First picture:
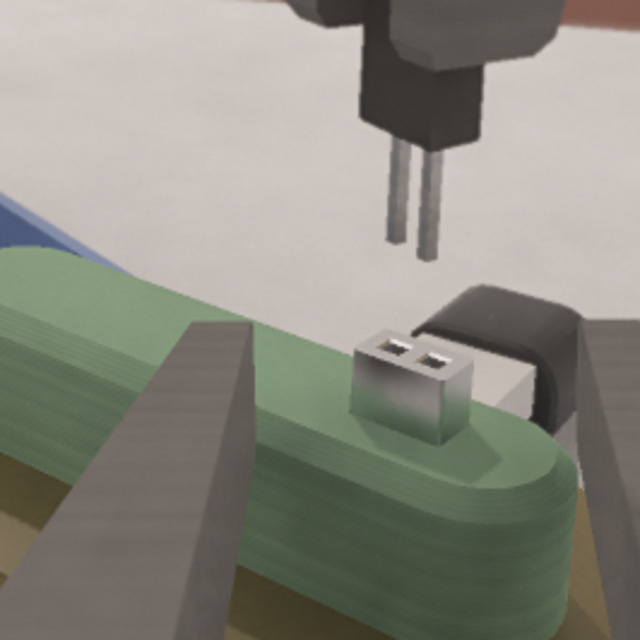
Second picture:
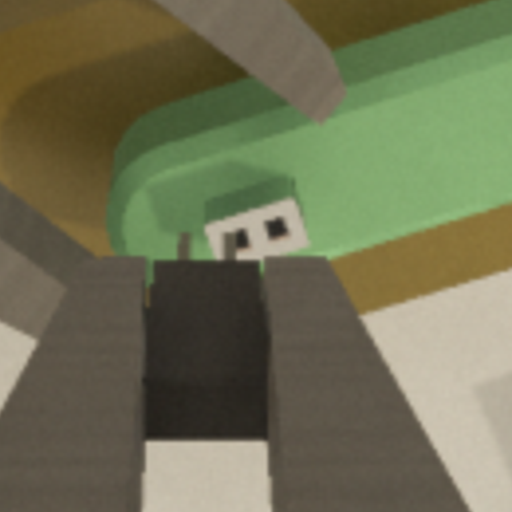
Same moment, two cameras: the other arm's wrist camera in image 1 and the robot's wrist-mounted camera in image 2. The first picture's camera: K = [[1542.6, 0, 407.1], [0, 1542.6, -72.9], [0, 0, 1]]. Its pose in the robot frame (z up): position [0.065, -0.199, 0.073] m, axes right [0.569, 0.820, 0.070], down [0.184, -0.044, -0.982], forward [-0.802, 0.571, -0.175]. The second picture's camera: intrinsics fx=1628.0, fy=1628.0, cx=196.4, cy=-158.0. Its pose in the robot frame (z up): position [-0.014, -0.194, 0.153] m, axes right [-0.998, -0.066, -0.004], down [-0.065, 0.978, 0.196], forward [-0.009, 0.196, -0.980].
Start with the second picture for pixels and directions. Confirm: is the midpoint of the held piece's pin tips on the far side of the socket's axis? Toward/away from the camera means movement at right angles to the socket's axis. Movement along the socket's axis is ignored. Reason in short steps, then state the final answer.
The second picture: tip at [207, 238], socket at [257, 235]
The first picture: tip at [411, 250], socket at [414, 353]
Let g be the gap along the axis, d the offset away from the second picture's camera, and s the offset to the right in the second picture
s ≈ -4.2 mm
In the second picture it looks 0.0 mm out along the axis: 0.42 g + 0.91 d + 0.03 s = 0.0
In the first picture it looks 7.0 mm out along the axis: 0.9 g + 0.29 d + 0.31 s = 7.0
Solving: g = 10.8 mm, d = -4.8 mm
So: No
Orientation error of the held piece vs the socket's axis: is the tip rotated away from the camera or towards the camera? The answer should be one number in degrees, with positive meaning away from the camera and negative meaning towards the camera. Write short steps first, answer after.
Tip at [207, 238]
20 mm back along its center line: [205, 360]
If it were straight, that would be at [207, 366]
The difference has a component of 6.7 px towards the camera
At about 13.49 px/mm, that's 6.7 / 13.49 = 0.5 mm
Its back end leans asin(0.5 / 20) = 1° that way, so its tip points away from the camera
So: +1
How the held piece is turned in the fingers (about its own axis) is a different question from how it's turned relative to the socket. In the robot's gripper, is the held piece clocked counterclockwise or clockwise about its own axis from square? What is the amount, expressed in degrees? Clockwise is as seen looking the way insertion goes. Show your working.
Across its tip, its midline runs from [178, 238] to [235, 238]
Square in the fingers, that would run from [178, 238] to [235, 238]
So it's rolled about 0°
So: 0°
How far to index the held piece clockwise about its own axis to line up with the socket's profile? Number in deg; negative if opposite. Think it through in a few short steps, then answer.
Across its tip, its midline runs from [178, 238] to [235, 238]
Matched to the socket, that would run from [180, 247] to [234, 230]
So it's rolled about 18° clockwise
So: -18
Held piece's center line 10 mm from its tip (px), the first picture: [419, 115]
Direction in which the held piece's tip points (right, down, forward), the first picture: [-0.05, 0.98, 0.20]
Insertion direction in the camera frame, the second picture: [0.00, -0.20, 0.98]
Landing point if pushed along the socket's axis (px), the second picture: [206, 184]
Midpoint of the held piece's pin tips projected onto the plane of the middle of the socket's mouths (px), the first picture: [400, 392]
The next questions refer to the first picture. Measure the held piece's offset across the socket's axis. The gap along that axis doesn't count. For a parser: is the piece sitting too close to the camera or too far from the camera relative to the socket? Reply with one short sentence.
It is too close to the camera.
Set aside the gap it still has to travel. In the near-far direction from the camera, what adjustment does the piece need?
Move it farther from the camera.
